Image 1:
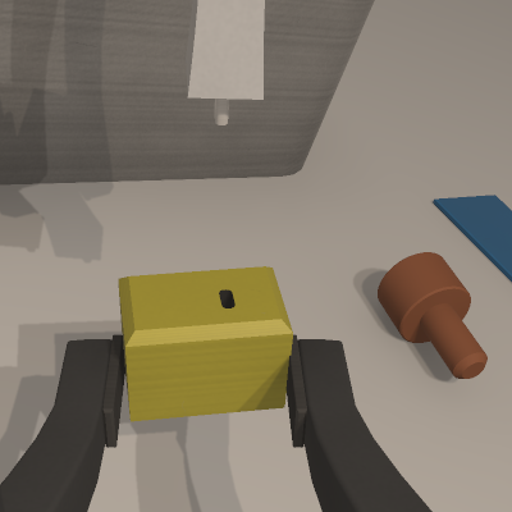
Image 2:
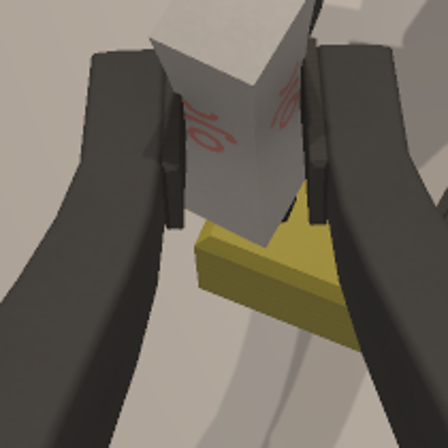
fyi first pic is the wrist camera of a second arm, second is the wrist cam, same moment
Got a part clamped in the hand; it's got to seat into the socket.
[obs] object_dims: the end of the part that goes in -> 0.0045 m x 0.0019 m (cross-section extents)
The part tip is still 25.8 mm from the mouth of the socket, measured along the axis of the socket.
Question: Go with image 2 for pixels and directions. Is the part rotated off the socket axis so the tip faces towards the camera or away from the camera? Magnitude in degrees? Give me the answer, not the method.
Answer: 0.6 deg towards

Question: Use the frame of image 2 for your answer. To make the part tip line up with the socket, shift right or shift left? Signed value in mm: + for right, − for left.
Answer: 4

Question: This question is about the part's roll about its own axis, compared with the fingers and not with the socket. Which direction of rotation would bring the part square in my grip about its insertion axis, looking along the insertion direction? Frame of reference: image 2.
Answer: Counterclockwise

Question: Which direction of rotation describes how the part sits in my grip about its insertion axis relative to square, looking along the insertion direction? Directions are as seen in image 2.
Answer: Clockwise

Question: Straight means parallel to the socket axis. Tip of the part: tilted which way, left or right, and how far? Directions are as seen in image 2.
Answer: 1.7° to the right

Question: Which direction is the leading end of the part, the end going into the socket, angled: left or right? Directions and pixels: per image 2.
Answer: right

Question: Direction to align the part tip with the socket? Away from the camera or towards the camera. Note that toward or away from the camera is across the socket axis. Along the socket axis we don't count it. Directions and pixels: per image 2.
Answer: Away

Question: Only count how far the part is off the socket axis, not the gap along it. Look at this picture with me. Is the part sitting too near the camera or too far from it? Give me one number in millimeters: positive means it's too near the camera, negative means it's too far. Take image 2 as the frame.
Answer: +10 mm
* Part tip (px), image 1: [220, 118]
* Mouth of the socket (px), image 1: [227, 298]
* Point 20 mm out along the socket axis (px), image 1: [231, 192]
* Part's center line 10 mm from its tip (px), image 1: [225, 52]
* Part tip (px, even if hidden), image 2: [253, 203]
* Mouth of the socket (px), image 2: [284, 206]
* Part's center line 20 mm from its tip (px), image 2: [246, 128]
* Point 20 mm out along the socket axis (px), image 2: [287, 145]
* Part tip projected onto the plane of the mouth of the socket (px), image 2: [254, 277]
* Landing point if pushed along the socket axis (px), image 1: [216, 258]

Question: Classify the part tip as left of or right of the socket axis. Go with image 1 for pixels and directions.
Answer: Left

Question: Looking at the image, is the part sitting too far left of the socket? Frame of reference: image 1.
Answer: Yes

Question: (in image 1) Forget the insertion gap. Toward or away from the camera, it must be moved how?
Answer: Toward the camera

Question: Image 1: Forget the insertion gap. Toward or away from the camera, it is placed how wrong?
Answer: Too far away from the camera
